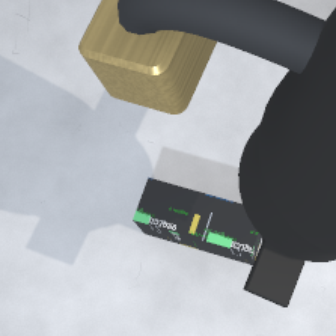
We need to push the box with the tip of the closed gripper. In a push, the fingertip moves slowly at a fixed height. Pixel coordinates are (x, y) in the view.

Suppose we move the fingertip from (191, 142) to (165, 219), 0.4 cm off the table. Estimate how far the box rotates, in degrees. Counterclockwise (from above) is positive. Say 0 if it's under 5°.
49
